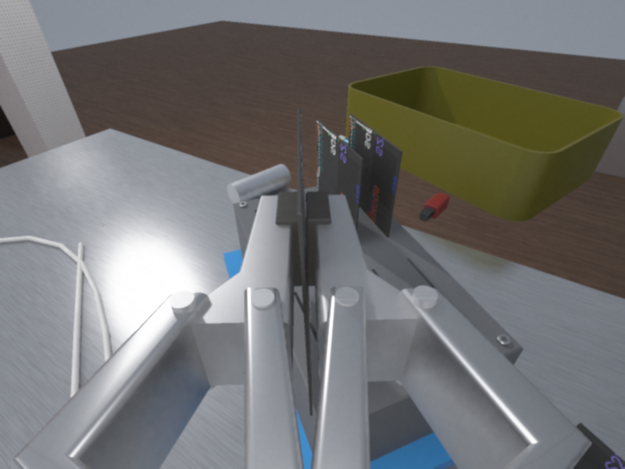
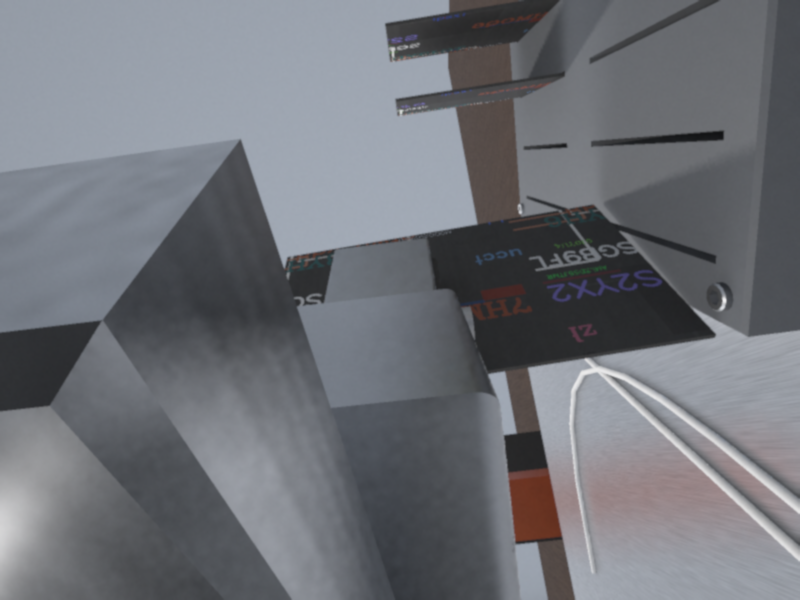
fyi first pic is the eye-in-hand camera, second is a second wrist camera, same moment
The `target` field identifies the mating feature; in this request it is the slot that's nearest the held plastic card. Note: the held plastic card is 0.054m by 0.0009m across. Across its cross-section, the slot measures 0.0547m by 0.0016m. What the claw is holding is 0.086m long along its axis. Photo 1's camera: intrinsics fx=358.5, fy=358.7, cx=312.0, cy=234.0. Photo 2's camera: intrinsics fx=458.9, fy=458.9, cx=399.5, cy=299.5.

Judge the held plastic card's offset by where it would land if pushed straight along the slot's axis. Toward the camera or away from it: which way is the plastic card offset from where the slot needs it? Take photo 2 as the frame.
Toward
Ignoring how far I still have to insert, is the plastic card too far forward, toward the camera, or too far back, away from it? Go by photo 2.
It's too far forward.
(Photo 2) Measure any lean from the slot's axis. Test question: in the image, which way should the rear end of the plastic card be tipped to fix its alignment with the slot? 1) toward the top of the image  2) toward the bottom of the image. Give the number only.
1
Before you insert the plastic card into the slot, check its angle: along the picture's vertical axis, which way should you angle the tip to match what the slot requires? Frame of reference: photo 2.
Down
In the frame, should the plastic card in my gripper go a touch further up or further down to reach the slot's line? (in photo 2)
up
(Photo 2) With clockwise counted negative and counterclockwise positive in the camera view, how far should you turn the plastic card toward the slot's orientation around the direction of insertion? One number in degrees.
+19.8°
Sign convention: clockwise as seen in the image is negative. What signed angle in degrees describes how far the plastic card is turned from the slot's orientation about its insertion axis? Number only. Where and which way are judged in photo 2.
-19.8
